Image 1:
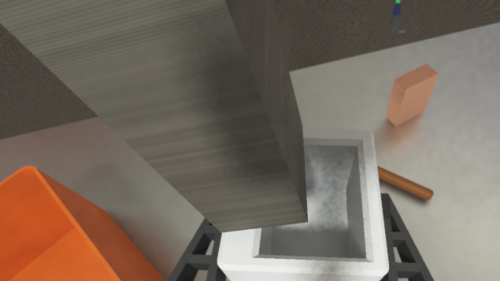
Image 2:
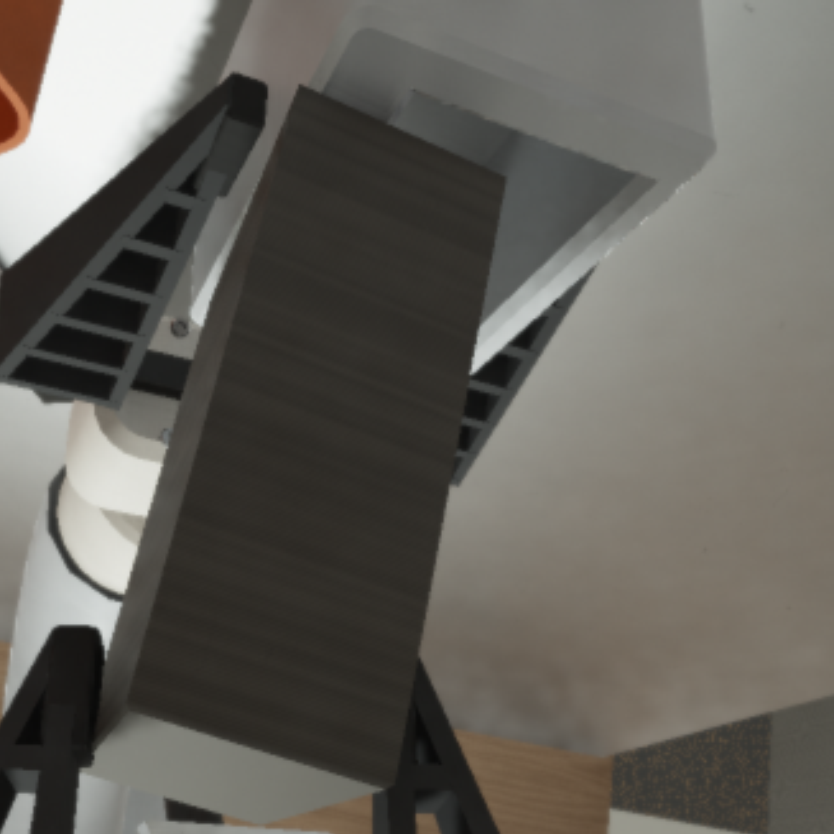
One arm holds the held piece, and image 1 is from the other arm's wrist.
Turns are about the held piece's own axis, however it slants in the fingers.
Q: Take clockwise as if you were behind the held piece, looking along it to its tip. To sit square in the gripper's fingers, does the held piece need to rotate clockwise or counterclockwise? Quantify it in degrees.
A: Counterclockwise, 16°
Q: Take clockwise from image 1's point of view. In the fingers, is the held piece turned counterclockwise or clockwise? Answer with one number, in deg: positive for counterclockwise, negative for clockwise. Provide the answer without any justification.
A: -16
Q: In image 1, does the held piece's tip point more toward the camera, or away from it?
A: Away
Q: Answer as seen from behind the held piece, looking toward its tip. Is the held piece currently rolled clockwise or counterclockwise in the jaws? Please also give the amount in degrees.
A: Clockwise, 16°
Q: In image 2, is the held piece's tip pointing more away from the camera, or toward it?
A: Away
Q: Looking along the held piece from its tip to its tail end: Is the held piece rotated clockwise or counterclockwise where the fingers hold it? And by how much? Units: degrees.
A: Counterclockwise, 16°
